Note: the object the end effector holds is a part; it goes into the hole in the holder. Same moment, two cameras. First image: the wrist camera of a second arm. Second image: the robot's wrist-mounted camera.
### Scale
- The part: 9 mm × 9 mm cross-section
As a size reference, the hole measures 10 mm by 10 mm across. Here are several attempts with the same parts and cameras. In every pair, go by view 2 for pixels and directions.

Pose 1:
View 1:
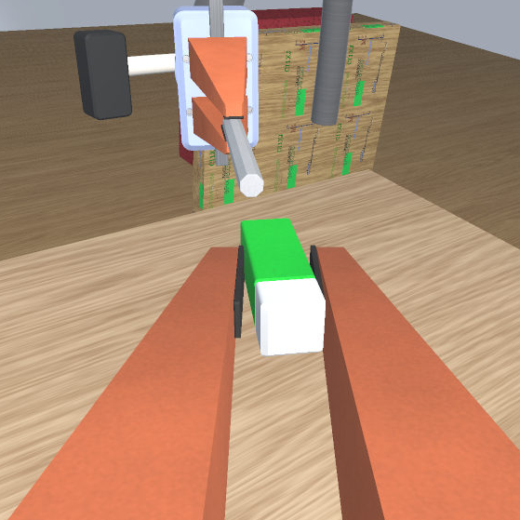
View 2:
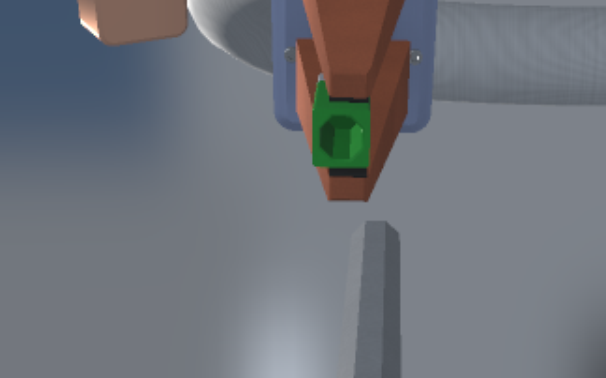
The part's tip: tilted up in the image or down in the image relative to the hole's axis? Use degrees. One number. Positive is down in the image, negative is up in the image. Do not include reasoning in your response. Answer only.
0
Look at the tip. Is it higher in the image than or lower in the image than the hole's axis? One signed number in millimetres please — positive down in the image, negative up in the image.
4
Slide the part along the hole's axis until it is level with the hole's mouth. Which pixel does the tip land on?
(373, 154)
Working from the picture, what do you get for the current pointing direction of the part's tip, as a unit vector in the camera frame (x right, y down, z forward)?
[0.03, -0.49, 0.87]

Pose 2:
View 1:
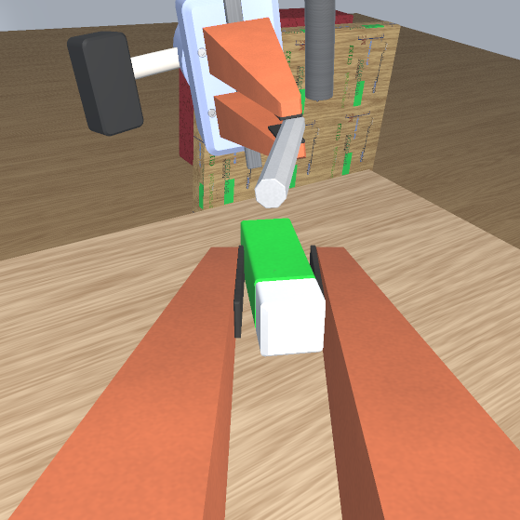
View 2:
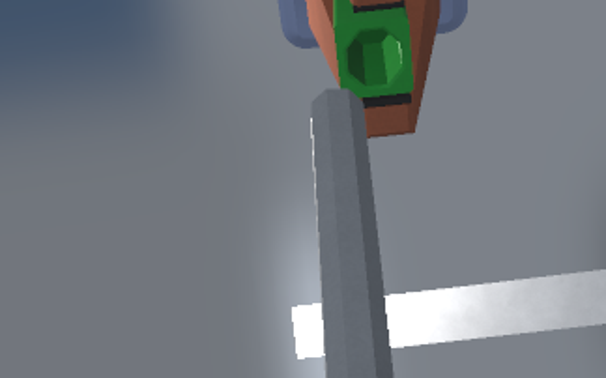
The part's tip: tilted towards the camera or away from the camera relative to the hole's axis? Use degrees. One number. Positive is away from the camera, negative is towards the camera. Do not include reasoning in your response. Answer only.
-15
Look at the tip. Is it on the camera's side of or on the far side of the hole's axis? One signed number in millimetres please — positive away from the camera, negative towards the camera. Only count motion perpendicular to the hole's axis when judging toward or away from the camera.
4
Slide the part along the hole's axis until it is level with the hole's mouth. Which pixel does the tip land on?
(336, 83)
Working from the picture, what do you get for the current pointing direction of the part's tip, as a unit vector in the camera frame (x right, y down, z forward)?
[-0.05, -0.75, 0.66]
